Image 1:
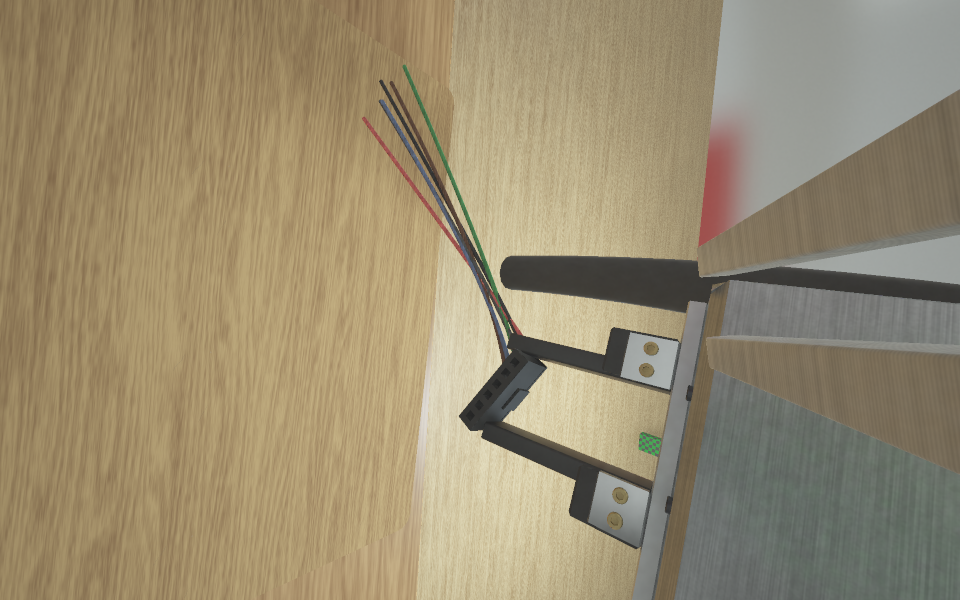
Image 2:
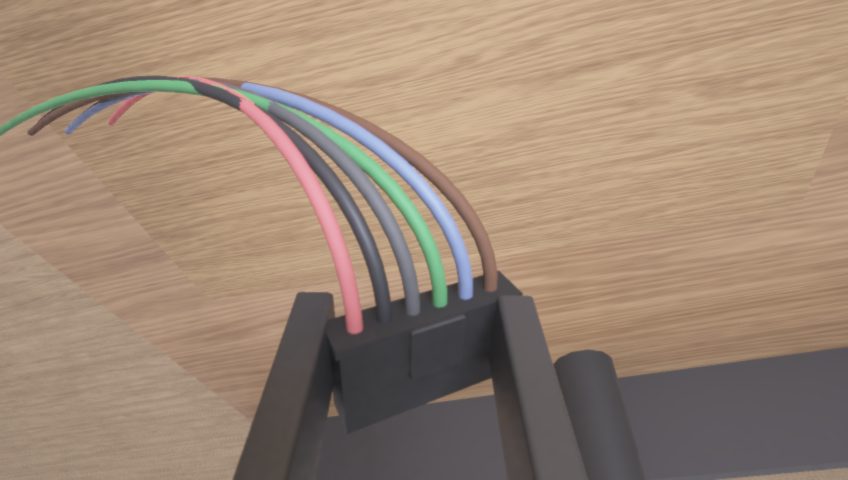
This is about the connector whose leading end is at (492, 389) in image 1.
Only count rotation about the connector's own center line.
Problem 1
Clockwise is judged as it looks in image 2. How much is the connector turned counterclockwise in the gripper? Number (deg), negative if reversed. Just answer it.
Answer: +26

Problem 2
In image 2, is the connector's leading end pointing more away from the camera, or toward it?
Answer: away

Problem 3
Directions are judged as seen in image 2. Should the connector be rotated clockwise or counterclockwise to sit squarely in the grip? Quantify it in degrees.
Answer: 26° clockwise

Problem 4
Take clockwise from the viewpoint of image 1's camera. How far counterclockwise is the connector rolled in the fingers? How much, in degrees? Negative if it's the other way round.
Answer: -26
